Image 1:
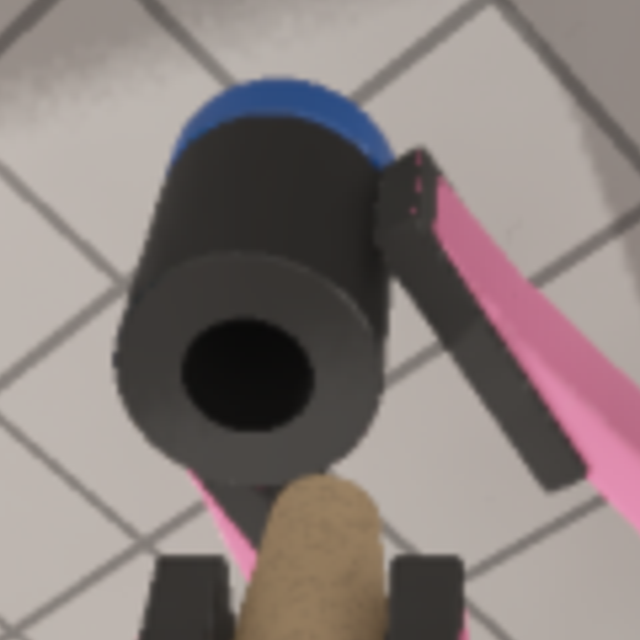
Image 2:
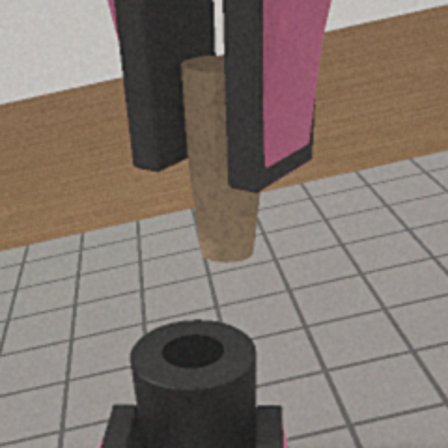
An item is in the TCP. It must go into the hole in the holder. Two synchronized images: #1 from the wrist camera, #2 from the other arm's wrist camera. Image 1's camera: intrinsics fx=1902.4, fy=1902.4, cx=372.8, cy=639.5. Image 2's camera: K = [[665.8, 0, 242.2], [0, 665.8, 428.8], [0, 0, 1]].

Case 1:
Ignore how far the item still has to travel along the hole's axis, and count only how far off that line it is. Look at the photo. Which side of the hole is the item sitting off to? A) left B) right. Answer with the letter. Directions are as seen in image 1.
B
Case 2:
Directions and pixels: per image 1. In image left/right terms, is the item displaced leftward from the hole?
No
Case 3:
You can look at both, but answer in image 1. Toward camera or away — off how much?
2.0 mm toward the camera.
